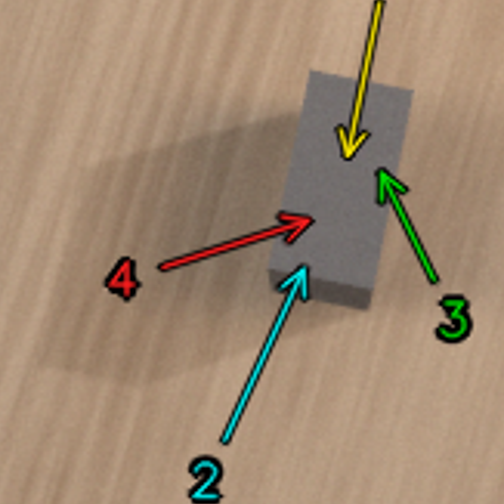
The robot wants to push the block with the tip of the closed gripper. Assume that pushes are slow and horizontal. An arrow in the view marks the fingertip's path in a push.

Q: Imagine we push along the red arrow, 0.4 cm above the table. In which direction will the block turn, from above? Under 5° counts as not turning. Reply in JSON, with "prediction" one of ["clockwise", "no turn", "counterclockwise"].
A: {"prediction": "counterclockwise"}
